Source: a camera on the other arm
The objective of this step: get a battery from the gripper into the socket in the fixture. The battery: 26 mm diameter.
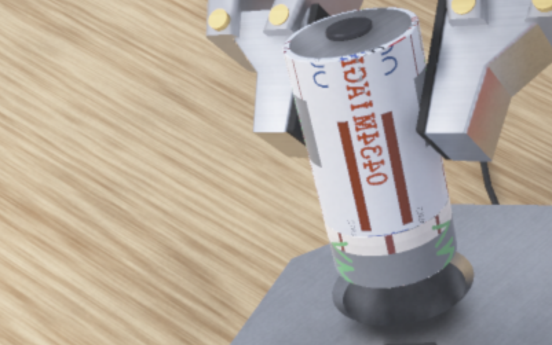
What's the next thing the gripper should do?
It's lined up and straight, so slide it straight in.
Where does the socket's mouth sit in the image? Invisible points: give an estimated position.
(401, 282)
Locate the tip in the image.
(395, 254)
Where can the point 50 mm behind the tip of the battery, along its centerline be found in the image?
(349, 32)
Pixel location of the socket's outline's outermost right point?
(463, 270)
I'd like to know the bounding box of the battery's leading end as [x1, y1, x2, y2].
[336, 222, 457, 289]
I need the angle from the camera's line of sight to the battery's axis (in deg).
58°
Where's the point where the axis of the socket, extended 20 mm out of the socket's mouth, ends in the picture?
(385, 203)
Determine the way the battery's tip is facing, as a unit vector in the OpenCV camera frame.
[0.24, 0.84, 0.49]
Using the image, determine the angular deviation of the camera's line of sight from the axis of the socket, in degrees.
57°
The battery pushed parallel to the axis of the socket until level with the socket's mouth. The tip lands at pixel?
(401, 282)
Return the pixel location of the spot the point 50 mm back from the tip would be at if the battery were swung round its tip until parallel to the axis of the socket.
(349, 32)
